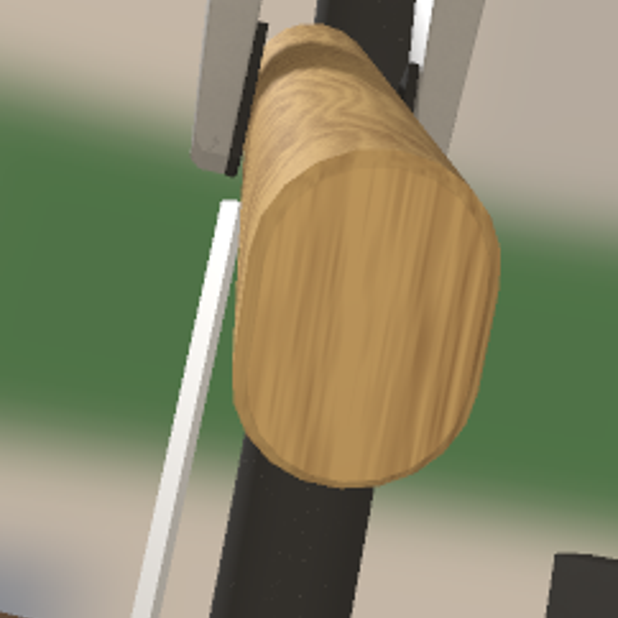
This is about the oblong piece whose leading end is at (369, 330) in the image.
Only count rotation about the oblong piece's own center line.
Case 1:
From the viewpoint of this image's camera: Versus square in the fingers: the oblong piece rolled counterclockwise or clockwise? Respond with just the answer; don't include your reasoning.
counterclockwise

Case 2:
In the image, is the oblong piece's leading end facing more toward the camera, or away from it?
toward

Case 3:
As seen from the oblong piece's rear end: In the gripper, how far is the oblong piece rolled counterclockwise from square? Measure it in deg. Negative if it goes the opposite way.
-5

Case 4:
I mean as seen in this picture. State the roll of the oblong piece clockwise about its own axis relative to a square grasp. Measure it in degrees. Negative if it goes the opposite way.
-5

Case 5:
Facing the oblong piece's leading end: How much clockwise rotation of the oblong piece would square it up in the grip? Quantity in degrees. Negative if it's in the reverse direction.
5
